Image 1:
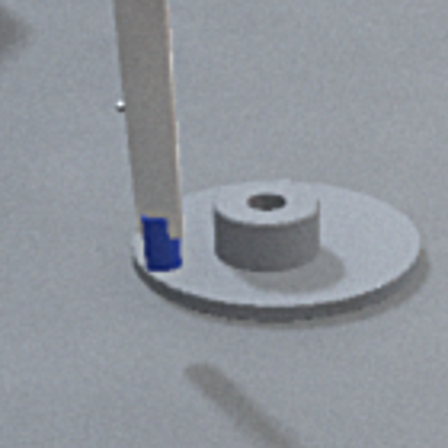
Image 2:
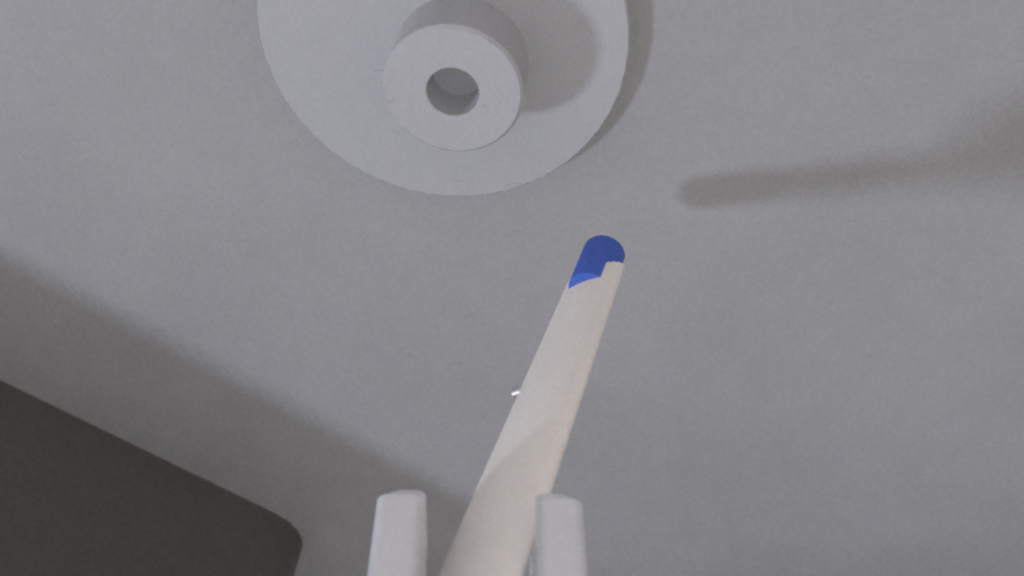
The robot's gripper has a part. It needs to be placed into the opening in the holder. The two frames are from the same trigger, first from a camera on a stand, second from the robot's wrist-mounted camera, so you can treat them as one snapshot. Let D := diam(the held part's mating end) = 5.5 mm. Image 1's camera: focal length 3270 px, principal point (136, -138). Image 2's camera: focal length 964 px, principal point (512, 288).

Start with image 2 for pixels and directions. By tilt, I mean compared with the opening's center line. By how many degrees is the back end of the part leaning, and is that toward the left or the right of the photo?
12.1°, toward the left.
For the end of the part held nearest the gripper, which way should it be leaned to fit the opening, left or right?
right
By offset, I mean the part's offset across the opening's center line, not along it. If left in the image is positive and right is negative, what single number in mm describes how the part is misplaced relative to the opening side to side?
-21.2 mm
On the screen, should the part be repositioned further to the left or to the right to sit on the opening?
It should be repositioned further to the left.
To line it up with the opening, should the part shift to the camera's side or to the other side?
the camera's side
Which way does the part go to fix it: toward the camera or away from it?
Toward the camera, 19.8 mm.
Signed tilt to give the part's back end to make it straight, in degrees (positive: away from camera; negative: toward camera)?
-2.0°
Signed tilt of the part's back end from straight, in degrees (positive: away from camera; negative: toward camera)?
+2.0°
